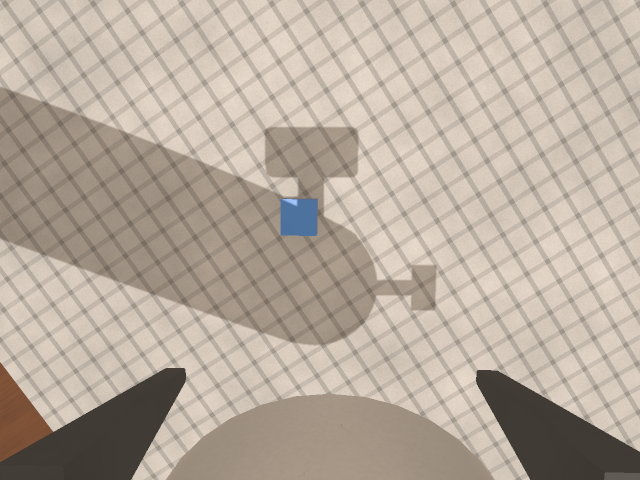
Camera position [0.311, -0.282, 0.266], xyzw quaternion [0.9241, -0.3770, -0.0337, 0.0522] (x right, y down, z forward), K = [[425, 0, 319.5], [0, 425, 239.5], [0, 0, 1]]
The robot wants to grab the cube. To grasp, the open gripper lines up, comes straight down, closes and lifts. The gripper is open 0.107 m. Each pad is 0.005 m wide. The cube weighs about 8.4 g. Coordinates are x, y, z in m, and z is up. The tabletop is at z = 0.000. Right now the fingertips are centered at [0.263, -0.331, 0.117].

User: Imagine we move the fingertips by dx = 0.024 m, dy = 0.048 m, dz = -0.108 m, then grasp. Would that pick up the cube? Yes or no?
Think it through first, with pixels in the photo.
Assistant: Open fingertips: [215, 217] and [390, 216]
Their height above the table: 0.008 m
Way in: clear.
The fingers overlap it by 0.013 m from their tips.
Width at the pads: 0.020 m
Once gripped, the pads press on it head-on.
Weight: about 8.4 g
Center of mass: [299, 216], 0.001 m horizontally from the middle of where it's gripped
The pads can hold that.
Answer: Yes

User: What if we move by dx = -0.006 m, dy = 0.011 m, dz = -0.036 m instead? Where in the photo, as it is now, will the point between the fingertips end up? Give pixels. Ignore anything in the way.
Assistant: [303, 331]

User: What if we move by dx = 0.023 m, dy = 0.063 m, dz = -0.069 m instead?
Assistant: [276, 201]

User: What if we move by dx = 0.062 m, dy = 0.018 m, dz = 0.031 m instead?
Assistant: [444, 233]

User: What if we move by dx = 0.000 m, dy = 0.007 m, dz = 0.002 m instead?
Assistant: [315, 363]

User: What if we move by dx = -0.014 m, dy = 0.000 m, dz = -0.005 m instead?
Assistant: [304, 393]

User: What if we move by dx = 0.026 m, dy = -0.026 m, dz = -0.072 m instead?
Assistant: [397, 317]

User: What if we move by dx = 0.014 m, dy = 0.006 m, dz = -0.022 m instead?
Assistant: [343, 318]

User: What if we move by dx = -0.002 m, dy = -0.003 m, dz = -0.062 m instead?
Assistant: [330, 330]
